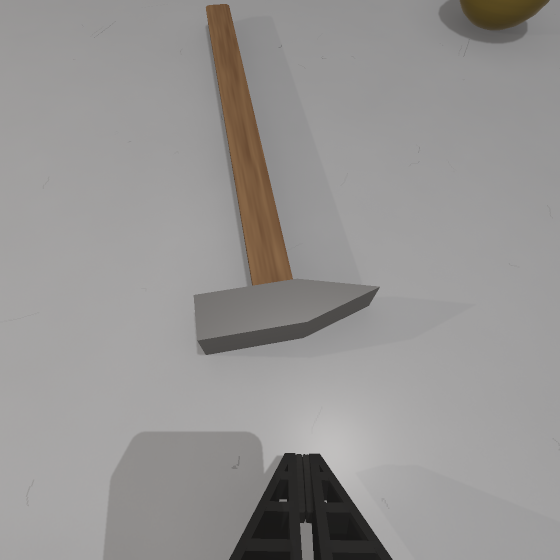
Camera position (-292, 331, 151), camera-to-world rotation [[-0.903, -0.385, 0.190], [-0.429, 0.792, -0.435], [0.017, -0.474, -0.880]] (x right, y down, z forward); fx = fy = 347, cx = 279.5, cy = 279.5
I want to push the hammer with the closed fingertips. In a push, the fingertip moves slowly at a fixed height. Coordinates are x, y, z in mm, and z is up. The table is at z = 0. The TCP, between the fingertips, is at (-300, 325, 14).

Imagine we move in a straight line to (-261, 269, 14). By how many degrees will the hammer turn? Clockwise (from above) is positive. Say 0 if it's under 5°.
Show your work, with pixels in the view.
The push goes from (301, 459) to (270, 288).
In the view, it goes mostly up.
The center of mass is at (264, 268). Projected to the push's height, it's at (264, 263).
The push's line passes through the center of mass.
Pushing up, through the center of mass, slides it with almost no turn.
Answer: 0

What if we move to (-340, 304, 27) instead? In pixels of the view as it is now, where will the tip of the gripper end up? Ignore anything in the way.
(444, 454)
